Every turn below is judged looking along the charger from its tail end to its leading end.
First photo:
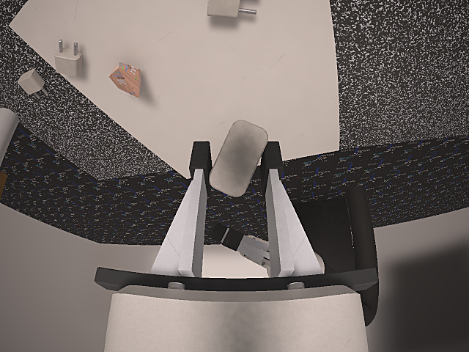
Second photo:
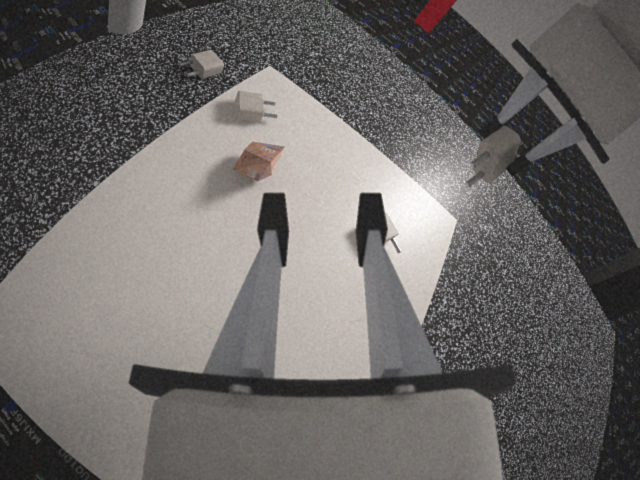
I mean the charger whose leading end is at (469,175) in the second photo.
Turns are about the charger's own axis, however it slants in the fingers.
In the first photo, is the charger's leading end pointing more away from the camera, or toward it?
Away
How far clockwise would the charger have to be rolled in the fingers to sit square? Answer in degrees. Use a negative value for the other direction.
-24.1
